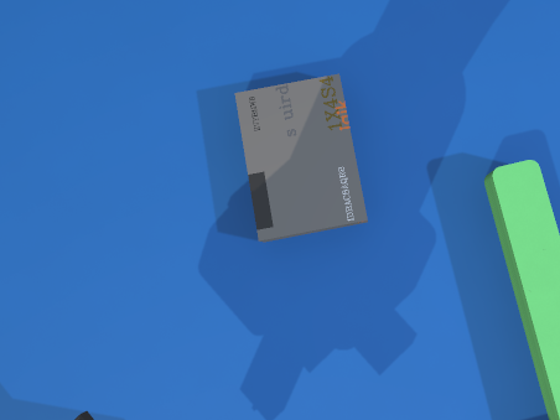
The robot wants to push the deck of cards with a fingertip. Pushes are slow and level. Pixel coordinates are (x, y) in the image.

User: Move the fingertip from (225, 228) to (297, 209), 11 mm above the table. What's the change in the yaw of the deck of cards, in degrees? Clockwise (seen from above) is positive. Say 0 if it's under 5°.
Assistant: -28
